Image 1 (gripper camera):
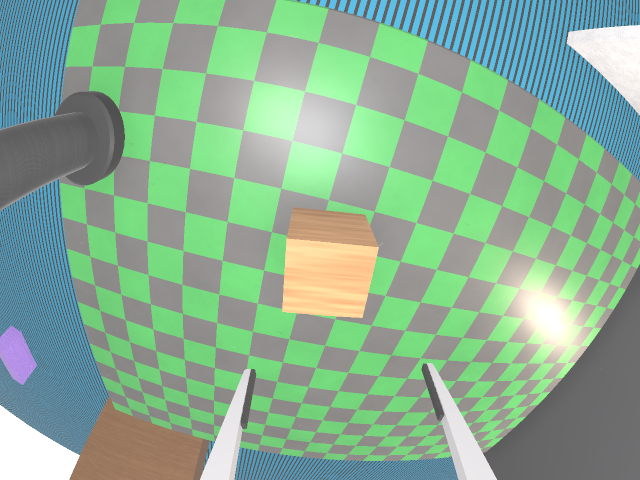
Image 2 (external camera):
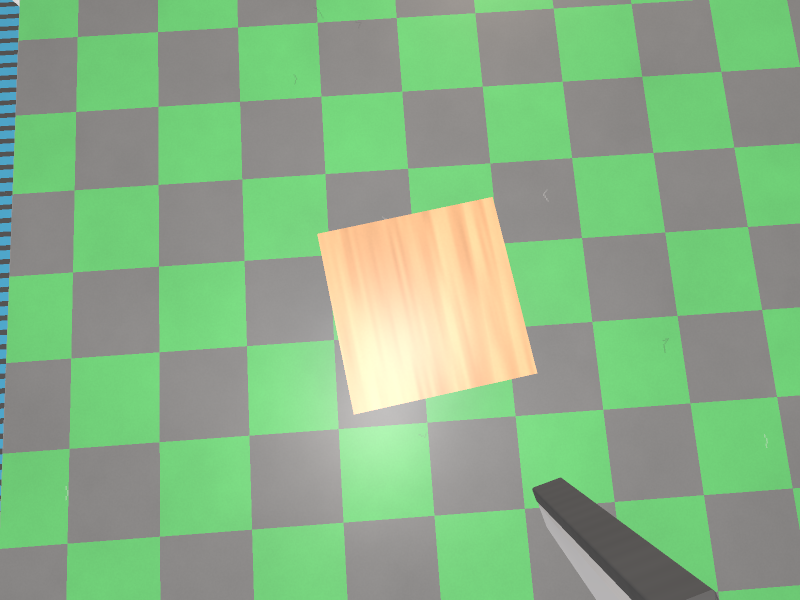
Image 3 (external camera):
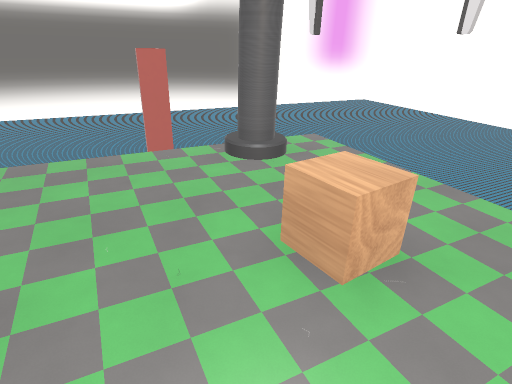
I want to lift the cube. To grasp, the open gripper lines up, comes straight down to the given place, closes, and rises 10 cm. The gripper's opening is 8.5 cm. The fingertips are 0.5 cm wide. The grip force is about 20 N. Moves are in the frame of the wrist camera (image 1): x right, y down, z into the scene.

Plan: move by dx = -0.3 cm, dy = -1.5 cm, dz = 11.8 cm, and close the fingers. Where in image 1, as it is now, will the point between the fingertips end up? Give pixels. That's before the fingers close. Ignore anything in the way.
(327, 298)

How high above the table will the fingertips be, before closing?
3.4 cm

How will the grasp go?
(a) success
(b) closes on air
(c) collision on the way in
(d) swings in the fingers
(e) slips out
e

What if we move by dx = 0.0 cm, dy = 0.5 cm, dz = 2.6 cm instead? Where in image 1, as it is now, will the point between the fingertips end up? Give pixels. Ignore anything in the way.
(337, 360)

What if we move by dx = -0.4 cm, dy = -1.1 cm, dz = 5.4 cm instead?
(328, 323)
